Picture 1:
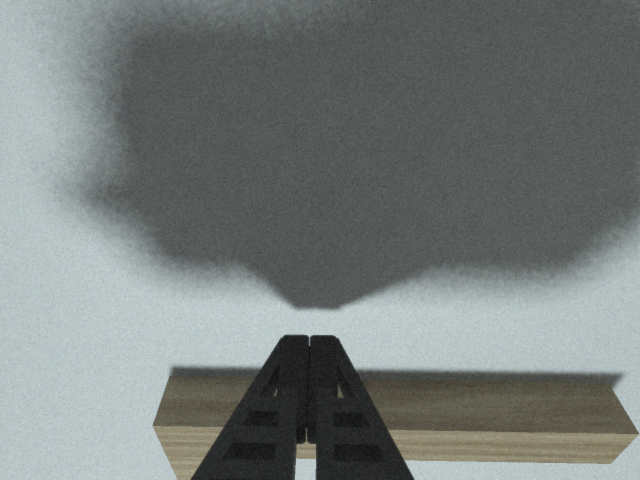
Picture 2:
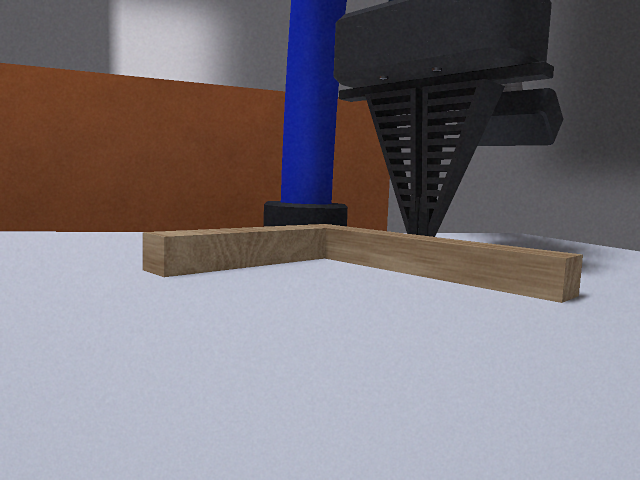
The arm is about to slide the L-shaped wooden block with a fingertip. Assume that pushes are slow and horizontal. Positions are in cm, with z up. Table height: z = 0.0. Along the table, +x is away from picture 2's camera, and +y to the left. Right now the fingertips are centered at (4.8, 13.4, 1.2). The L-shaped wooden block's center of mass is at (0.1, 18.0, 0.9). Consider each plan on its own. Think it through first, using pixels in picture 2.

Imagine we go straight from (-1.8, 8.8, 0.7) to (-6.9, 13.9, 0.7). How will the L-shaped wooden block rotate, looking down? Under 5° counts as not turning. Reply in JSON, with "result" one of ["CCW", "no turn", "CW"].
Center of mass: (346, 251)
Path: (549, 267) to (473, 287)
Looking along the push, its line passes 7.9 cm left of the center of mass.
Pushing on the left turns it clockwise.
Answer: {"result": "CW"}

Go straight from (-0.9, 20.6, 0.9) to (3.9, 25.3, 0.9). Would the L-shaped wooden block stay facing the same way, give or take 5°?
Center of mass: (346, 251)
Path: (294, 252) to (215, 237)
Looking along the push, its line passes 2.5 cm left of the center of mass.
Pushing on the left turns it clockwise.
Answer: No.

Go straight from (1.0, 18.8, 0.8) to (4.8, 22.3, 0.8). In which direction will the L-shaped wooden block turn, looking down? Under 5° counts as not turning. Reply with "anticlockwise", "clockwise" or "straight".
Center of mass: (346, 251)
Path: (330, 249) to (269, 238)
The line of the push goes through the center of mass.
That leaves almost no lever to turn it.
Answer: straight

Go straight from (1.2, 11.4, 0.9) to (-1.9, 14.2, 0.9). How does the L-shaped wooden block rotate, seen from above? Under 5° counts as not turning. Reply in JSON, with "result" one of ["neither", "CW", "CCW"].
Center of mass: (346, 251)
Path: (473, 252) to (432, 259)
Looking along the push, its line passes 4.1 cm left of the center of mass.
Pushing on the left turns it clockwise.
Answer: {"result": "CW"}
